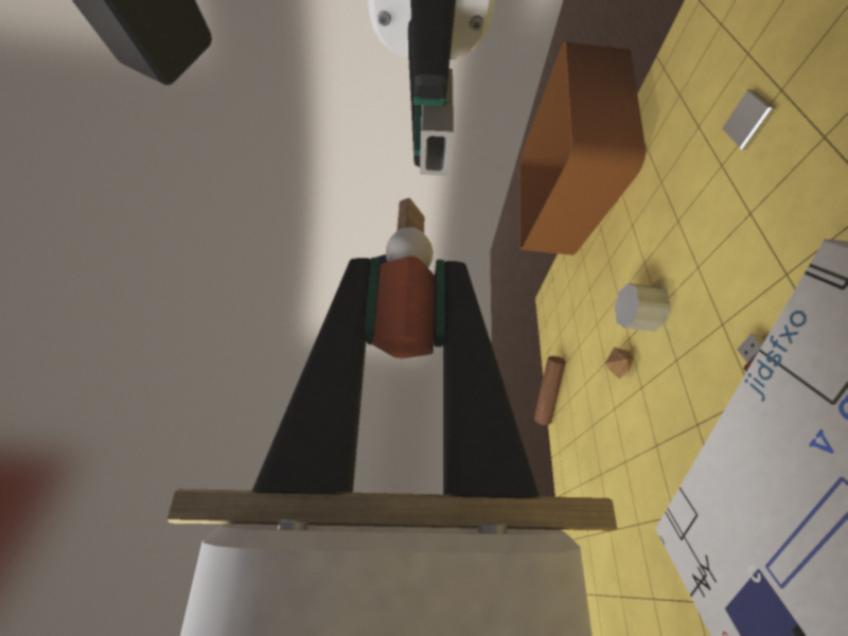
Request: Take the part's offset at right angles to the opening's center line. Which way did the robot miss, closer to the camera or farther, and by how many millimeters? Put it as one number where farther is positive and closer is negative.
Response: +18.2 mm
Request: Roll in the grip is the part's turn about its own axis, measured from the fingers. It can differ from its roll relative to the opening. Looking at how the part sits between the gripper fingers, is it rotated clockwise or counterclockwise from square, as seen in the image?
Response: Counterclockwise
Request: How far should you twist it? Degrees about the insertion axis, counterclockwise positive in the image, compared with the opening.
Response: -30
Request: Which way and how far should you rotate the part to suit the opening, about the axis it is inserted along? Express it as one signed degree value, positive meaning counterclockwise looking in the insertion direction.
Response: -30°
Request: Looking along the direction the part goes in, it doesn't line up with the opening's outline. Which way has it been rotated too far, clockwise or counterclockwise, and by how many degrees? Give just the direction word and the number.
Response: counterclockwise 30
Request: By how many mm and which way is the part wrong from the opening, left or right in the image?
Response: 6.2 mm left
